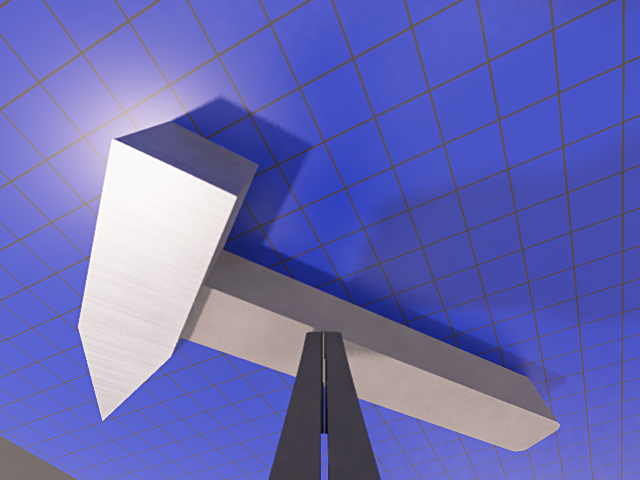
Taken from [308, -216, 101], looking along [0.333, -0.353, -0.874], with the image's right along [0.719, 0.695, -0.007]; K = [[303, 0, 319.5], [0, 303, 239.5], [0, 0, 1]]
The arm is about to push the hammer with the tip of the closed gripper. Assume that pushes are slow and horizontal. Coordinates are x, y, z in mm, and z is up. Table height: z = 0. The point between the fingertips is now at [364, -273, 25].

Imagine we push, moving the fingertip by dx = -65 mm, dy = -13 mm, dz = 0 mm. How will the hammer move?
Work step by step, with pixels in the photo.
The push goes from [323, 335] to [135, 246].
In the photo, it goes mostly left.
The center of mass is at [184, 283]. Projected to the push's height, it's at [171, 302].
The push's line passes above the center of mass.
Pushing left, above the center of mass, turns it counterclockwise.
Answer: It slides, and turns counterclockwise by about 25° (seen from above).

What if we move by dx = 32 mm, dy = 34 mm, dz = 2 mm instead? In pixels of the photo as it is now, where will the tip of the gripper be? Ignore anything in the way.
[462, 336]
